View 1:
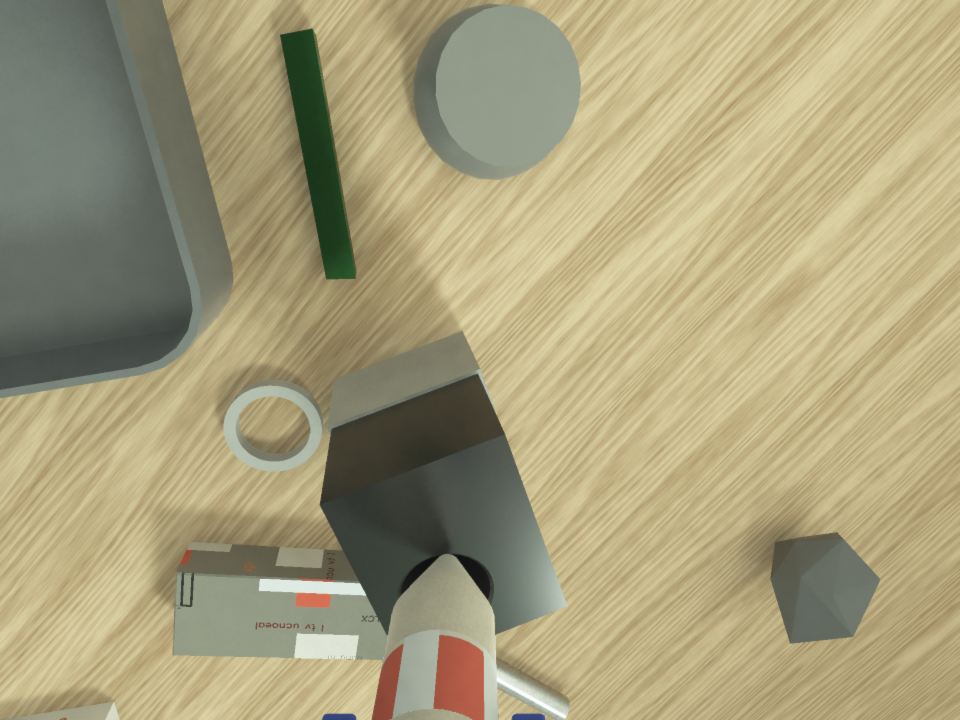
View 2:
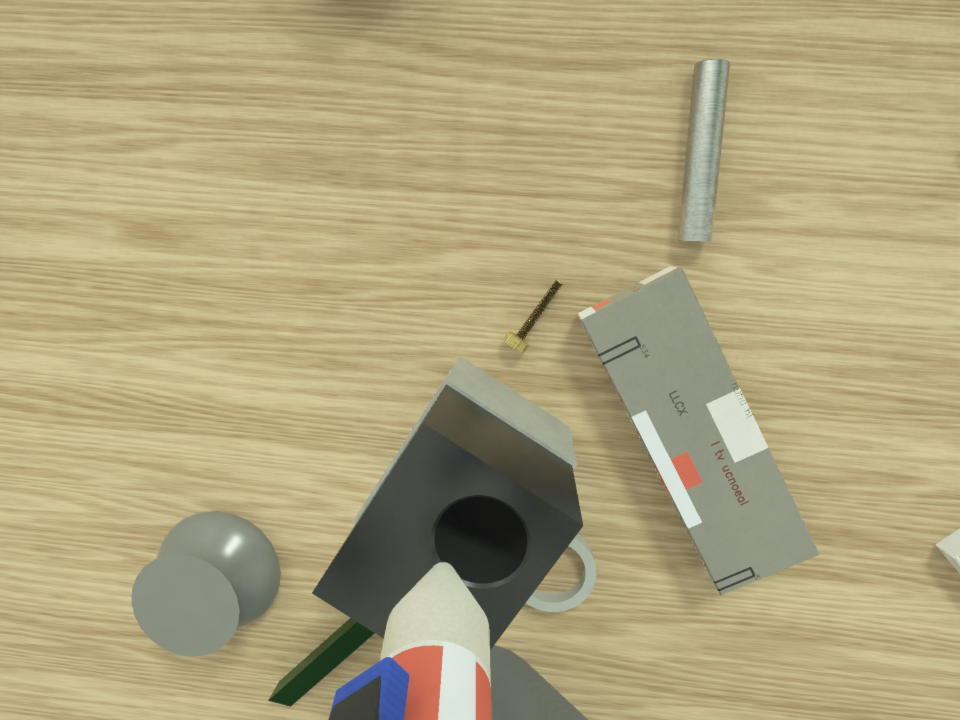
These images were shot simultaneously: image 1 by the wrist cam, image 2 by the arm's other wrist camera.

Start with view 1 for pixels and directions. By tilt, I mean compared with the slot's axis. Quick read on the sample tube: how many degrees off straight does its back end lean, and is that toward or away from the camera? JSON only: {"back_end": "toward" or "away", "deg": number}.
{"back_end": "toward", "deg": 2}
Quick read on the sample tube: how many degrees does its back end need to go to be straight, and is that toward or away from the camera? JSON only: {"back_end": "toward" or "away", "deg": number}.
{"back_end": "away", "deg": 2}
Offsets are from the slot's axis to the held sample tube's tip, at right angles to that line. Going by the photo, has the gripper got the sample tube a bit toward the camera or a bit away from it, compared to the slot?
A bit toward the camera, 11.9 mm.
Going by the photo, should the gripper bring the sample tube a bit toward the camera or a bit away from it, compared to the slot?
A bit away from the camera, 11.9 mm.
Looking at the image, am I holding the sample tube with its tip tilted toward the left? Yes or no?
No
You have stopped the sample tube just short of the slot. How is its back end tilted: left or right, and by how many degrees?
Left, 9°
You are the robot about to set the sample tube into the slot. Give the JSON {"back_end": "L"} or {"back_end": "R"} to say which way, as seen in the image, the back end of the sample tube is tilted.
{"back_end": "L"}
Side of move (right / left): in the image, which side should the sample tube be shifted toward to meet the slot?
Left
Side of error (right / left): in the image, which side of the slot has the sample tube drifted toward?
Right
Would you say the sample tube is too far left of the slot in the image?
No
